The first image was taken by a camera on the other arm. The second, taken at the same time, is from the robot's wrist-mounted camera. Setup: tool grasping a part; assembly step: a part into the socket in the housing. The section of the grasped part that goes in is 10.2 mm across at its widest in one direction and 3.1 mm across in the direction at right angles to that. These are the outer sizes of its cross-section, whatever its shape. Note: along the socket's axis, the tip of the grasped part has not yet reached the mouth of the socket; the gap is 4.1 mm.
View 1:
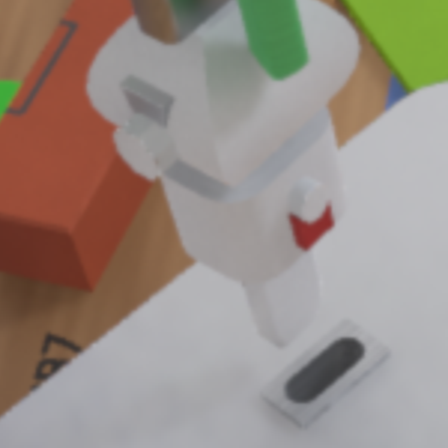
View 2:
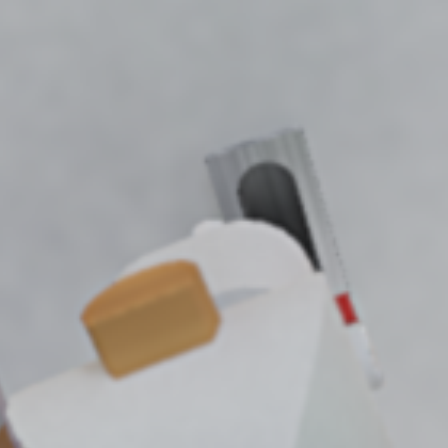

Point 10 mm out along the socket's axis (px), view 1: (311, 314)
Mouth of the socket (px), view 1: (324, 369)
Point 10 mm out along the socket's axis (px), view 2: (291, 279)
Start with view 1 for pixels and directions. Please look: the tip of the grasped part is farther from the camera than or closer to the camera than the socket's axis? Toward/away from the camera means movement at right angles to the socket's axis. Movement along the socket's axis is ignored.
Farther
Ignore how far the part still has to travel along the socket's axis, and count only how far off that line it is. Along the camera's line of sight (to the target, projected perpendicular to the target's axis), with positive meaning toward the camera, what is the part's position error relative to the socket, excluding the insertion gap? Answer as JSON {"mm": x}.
{"mm": -3.5}
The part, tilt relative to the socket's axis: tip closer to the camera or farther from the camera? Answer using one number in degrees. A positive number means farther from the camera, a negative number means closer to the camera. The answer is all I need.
-2
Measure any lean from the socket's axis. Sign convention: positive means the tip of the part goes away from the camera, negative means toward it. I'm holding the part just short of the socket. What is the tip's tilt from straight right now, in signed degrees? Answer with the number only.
-2
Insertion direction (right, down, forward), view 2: [-0.04, -0.49, 0.87]
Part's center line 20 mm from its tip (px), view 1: (261, 205)
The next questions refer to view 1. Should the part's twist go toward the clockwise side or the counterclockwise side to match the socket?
clockwise
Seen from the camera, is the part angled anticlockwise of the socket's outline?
Yes
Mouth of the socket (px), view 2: (280, 235)
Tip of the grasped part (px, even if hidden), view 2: (230, 268)
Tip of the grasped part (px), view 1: (295, 328)
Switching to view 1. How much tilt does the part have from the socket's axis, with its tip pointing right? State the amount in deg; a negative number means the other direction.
1
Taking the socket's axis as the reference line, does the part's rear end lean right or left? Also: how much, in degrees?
1 degree left
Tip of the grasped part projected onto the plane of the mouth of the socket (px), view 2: (228, 251)
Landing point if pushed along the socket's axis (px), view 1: (300, 351)
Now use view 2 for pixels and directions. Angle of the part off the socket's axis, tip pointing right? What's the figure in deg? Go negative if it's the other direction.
2
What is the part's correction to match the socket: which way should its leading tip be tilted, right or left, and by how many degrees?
Left, 2 degrees
